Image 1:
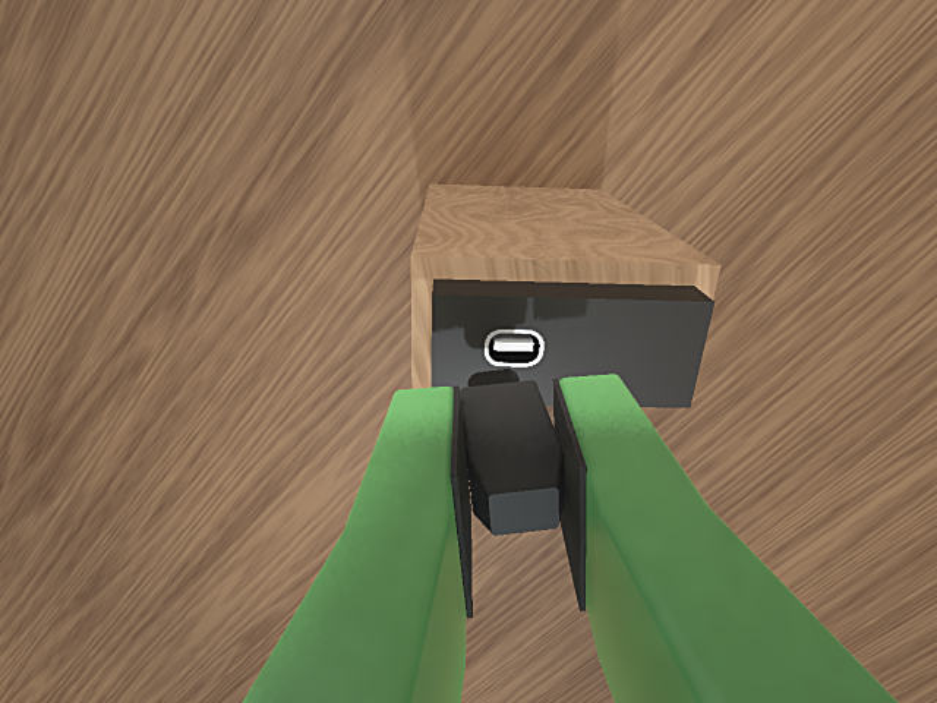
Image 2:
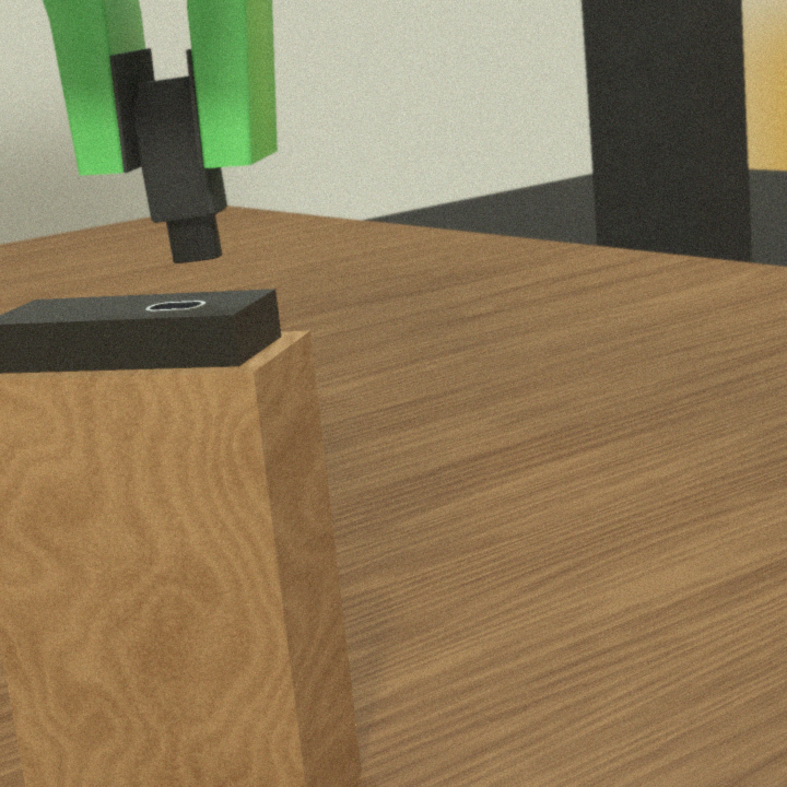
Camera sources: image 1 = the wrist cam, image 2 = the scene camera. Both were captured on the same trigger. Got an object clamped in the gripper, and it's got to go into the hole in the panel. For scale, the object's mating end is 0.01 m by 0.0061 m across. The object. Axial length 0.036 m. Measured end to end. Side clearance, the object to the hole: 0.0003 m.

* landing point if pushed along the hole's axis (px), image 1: [490, 364]
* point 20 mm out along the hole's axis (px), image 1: [525, 396]
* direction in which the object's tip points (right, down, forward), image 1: [-0.07, -0.42, 0.90]
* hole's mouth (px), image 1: [514, 348]
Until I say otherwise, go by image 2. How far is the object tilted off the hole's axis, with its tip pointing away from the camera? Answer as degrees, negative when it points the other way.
-1
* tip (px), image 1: [493, 384]
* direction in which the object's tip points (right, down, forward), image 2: [0.14, 0.96, 0.24]
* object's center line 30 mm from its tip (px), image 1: [517, 482]
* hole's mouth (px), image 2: [175, 305]
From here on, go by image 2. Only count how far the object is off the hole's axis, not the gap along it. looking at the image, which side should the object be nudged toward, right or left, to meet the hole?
left
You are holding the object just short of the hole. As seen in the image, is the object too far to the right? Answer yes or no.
Yes
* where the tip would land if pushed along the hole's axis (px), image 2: [203, 301]
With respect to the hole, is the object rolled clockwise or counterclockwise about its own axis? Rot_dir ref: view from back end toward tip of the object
counterclockwise
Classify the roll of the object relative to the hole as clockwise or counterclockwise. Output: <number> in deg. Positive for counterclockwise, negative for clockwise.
7
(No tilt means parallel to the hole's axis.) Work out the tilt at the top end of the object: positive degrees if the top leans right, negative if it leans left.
-2°
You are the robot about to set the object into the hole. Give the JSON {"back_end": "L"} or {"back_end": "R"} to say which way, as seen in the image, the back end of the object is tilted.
{"back_end": "L"}
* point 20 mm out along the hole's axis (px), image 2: [162, 208]
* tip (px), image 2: [198, 259]
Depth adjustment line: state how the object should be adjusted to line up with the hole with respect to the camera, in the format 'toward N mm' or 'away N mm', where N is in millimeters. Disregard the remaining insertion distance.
toward 1 mm
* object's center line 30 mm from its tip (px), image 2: [171, 111]
